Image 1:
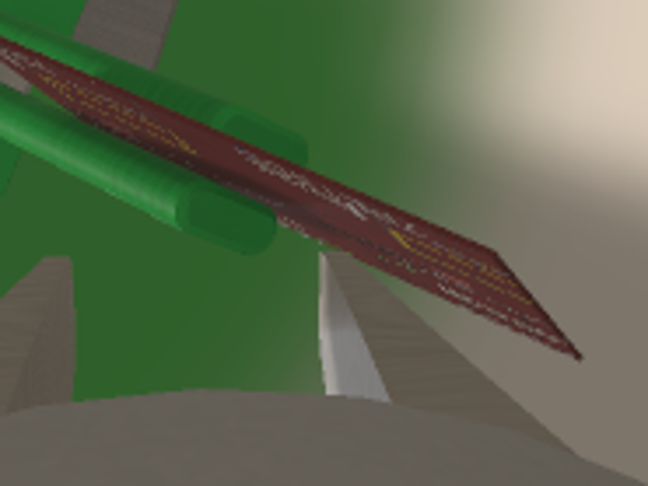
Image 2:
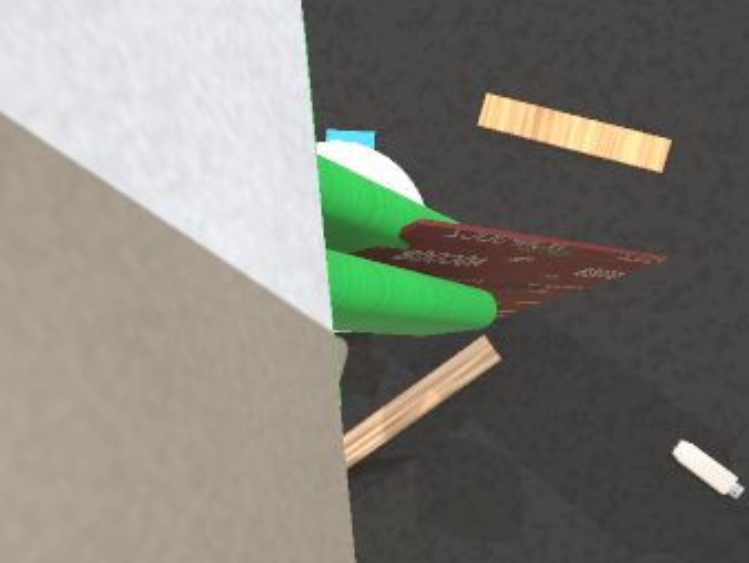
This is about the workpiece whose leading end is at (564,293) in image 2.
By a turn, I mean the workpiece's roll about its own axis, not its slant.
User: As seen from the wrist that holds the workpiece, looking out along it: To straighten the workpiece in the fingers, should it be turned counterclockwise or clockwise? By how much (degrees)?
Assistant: clockwise, 8°
